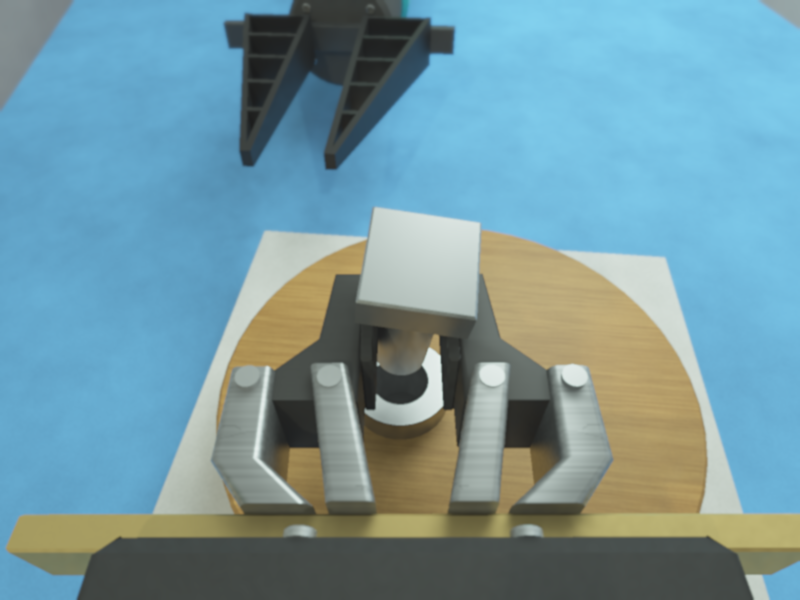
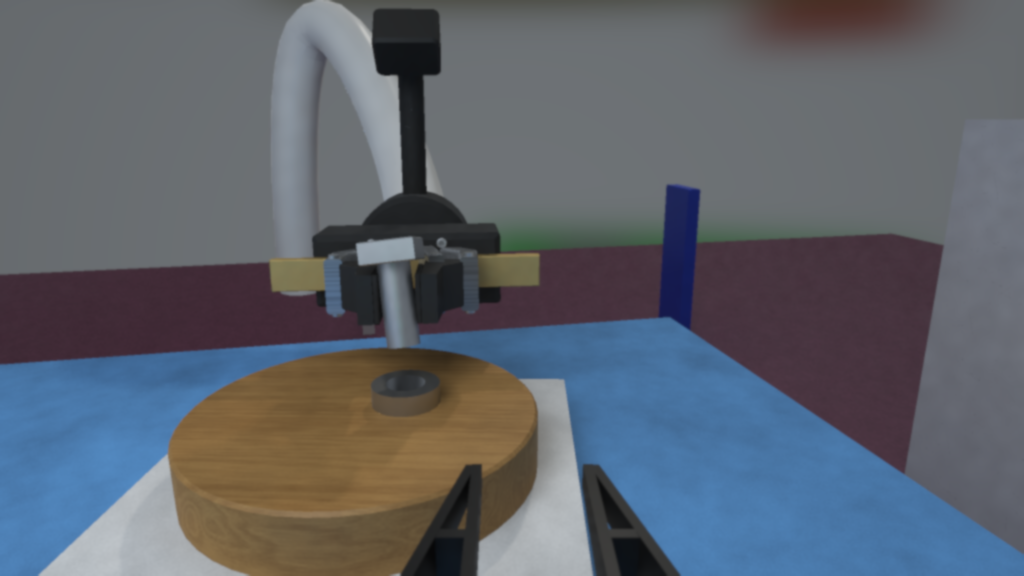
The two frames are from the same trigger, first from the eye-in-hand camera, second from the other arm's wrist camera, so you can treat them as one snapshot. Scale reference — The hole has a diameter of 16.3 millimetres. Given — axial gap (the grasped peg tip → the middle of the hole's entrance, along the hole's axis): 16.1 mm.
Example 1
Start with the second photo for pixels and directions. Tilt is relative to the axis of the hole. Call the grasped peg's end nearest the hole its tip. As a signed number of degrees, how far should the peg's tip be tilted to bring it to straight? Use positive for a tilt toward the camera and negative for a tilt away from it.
-13°
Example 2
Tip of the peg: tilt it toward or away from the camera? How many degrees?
Away, 13°
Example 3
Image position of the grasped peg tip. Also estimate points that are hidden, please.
(403, 345)
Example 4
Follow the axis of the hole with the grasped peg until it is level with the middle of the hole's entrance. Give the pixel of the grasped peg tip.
(405, 381)
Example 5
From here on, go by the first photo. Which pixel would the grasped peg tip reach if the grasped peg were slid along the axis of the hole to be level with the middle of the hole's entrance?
(400, 384)
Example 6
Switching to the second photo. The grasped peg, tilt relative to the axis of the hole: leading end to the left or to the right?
right
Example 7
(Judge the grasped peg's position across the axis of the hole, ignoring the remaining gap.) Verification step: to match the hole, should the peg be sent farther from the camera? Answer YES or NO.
NO
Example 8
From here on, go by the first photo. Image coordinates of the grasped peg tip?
(400, 350)
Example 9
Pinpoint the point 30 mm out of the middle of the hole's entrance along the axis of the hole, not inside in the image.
(399, 312)
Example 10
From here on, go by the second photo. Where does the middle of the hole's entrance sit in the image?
(405, 382)
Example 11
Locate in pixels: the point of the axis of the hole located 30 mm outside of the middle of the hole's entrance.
(402, 314)
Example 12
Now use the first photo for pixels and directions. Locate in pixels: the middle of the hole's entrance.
(400, 379)
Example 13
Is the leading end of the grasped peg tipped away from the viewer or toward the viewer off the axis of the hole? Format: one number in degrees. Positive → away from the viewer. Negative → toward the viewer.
12
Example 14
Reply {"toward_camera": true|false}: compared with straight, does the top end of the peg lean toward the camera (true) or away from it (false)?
{"toward_camera": true}
